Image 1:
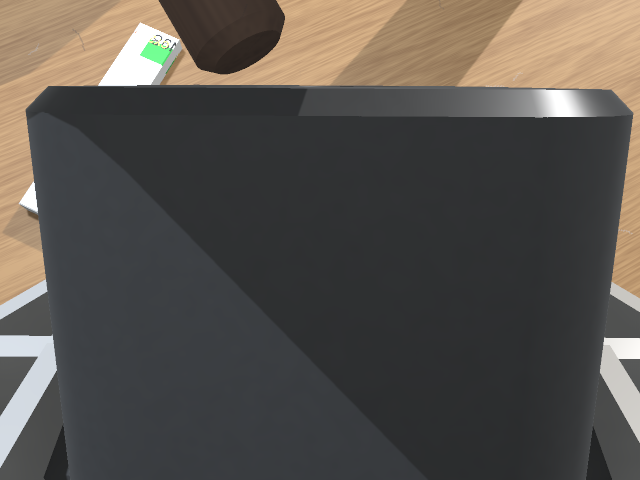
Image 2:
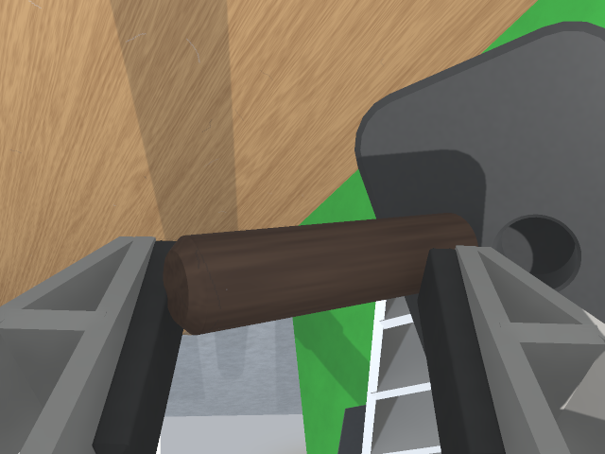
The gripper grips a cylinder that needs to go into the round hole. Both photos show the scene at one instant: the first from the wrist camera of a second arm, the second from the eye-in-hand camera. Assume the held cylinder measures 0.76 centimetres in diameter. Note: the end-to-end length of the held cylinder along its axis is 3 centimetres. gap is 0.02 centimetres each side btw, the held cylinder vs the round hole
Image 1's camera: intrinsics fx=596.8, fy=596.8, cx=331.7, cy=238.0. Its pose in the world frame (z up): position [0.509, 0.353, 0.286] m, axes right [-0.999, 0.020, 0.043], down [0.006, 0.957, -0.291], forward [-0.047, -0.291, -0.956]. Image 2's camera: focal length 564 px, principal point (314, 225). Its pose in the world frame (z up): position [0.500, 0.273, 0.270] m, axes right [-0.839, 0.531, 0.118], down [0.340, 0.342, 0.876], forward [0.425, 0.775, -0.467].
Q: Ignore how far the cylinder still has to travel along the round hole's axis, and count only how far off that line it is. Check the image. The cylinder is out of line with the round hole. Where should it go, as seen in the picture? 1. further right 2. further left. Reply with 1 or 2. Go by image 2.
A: 1

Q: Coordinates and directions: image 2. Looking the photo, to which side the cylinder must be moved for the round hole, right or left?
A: Right

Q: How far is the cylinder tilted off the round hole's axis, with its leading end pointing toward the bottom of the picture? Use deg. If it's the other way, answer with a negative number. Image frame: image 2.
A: 1.5

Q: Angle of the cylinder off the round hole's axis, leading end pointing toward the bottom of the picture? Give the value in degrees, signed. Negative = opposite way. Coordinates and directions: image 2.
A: 1.5

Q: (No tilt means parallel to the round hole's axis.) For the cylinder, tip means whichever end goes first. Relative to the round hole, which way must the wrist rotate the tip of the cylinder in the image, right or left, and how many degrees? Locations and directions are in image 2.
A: Left, 33.9 degrees

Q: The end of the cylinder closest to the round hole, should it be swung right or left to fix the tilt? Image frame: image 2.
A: It should be swung left.

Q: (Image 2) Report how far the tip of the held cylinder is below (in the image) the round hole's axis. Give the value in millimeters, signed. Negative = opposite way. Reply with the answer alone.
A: -0.6

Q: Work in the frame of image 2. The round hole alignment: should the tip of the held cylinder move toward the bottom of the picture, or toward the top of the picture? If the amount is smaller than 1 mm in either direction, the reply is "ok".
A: ok

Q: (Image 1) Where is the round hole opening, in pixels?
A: (339, 86)

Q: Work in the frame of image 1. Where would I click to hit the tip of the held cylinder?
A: (247, 53)

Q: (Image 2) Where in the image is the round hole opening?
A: (535, 255)

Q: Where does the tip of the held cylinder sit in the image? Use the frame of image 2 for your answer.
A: (456, 248)

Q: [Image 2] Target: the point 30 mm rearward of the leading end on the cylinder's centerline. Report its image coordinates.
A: (177, 286)

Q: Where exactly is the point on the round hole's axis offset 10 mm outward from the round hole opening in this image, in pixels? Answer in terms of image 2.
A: (530, 280)

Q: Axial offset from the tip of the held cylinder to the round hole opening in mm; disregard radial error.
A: 2.4 mm

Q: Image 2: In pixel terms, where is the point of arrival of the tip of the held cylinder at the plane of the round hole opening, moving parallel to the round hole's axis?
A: (460, 244)

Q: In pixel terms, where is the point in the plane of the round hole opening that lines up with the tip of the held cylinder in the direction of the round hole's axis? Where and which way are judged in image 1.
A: (248, 85)

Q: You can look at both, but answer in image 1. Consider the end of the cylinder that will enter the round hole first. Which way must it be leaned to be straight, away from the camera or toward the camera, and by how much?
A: Away from the camera, 17.4°

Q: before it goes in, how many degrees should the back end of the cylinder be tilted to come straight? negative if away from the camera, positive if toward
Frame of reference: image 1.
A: +17.4°
